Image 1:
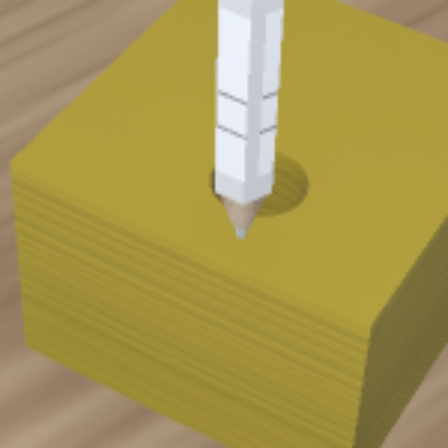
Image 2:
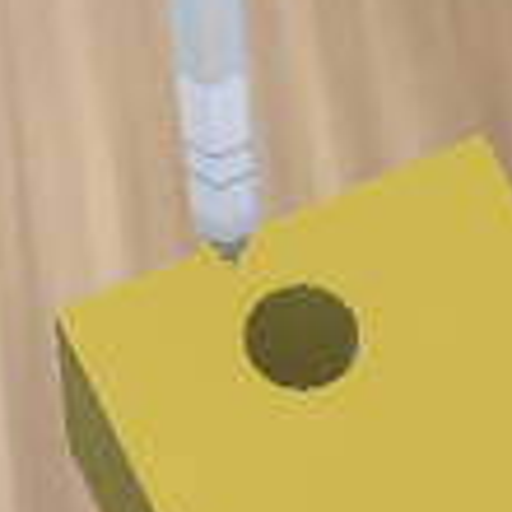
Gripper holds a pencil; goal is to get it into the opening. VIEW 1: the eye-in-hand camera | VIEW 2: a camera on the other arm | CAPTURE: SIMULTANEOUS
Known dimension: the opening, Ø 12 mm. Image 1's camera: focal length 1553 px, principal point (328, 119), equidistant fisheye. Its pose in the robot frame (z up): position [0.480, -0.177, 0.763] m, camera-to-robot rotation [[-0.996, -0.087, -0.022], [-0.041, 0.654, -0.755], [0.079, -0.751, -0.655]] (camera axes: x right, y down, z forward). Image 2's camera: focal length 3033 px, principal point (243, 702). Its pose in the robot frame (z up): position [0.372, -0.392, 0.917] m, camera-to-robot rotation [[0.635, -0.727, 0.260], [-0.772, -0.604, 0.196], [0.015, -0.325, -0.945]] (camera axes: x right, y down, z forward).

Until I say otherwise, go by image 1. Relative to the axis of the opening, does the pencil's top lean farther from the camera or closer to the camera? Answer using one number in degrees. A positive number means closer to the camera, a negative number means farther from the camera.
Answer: +5
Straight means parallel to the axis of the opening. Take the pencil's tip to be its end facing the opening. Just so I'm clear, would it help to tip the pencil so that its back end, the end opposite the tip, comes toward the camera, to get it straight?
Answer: No
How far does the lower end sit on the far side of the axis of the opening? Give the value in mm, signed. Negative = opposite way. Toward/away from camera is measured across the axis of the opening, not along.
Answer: -10.4
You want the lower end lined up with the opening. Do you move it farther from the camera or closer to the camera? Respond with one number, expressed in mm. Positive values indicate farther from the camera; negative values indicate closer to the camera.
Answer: +10.4
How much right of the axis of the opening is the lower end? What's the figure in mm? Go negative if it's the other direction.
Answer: -1.8
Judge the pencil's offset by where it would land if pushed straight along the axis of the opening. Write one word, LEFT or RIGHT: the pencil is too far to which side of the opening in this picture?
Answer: LEFT
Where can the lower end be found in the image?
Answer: (241, 236)
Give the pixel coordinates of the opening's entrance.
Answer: (259, 182)
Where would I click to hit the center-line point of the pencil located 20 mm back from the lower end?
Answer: (245, 116)
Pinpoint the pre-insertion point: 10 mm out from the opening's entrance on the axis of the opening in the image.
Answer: (263, 120)
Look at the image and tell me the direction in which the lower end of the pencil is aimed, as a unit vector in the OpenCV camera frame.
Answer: [-0.07, 0.69, 0.72]
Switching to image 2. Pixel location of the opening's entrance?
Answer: (301, 337)
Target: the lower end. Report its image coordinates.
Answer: (232, 264)
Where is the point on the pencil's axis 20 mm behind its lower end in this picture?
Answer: (221, 158)
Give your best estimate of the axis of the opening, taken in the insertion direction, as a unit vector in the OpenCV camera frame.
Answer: [-0.01, 0.33, 0.95]
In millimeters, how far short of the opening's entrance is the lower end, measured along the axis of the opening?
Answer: 1.0 mm
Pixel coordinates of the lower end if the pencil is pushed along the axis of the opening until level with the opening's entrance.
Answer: (232, 269)
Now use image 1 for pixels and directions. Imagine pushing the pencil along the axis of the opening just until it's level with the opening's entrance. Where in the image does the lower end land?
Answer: (240, 242)
